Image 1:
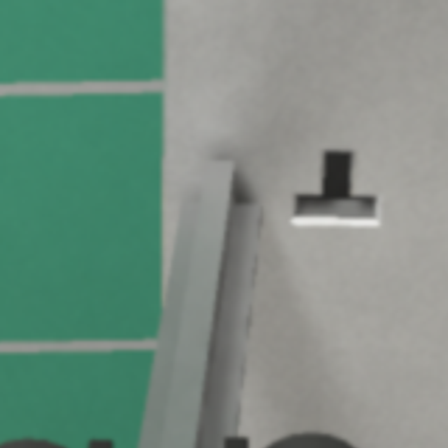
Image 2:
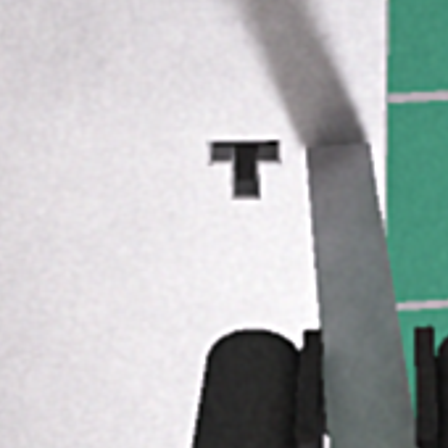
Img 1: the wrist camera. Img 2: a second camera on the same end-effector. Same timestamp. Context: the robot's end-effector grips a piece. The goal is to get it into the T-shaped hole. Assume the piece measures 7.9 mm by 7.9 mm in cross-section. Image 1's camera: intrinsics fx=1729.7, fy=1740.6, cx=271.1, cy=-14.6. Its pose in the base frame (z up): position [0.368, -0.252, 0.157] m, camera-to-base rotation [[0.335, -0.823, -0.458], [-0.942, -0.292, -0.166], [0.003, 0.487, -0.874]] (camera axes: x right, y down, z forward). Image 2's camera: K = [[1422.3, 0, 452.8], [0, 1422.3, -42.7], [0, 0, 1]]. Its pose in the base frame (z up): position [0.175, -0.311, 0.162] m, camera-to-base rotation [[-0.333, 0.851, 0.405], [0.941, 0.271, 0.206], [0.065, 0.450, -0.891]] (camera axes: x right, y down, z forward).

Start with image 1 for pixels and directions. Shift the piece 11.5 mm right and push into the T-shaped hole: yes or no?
No. Swing the piece's back end 4 degrees right and 3 degrees toward the camera, pivoting on its tip. Then make that move, and push it straight in.
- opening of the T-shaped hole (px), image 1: x=337, y=187
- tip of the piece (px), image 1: x=221, y=189
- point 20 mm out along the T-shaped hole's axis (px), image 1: x=345, y=320
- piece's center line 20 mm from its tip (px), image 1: x=201, y=330
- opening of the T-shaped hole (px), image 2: x=244, y=170
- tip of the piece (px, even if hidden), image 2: x=338, y=170
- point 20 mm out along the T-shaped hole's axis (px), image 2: x=232, y=276
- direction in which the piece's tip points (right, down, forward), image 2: [-0.14, -0.40, 0.90]
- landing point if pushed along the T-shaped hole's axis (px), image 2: x=338, y=168
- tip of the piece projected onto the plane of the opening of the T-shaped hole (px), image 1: x=221, y=186
